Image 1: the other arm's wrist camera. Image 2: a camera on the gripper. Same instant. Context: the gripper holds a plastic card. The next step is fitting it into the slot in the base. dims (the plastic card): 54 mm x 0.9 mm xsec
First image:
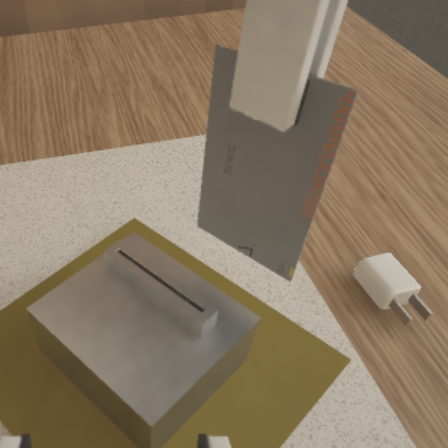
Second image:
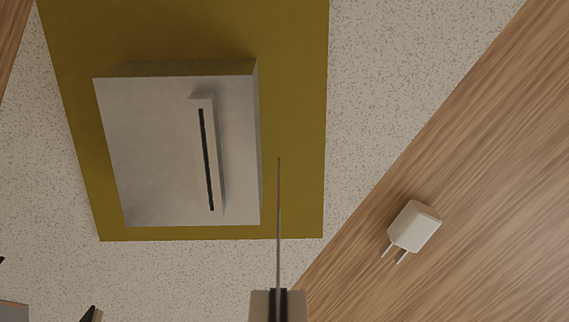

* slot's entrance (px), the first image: (157, 278)
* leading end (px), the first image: (241, 252)
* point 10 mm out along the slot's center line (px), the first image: (158, 264)
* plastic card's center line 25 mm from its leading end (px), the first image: (249, 210)
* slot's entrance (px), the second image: (206, 162)
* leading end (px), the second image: (279, 206)
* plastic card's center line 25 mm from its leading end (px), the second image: (278, 236)
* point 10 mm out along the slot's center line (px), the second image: (202, 172)
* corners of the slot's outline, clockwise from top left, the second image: (198, 109), (202, 109), (213, 210), (209, 210)
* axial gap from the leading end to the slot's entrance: 7 mm
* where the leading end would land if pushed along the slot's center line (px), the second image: (279, 199)
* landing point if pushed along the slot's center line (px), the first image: (238, 262)
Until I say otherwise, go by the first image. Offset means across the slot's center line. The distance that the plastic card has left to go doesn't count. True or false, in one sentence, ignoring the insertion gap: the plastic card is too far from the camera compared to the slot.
True, it is too far from the camera.
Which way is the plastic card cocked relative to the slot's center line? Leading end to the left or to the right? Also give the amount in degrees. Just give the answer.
1° right
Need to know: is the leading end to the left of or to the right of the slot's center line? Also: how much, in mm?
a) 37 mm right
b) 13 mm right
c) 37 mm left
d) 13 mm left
a
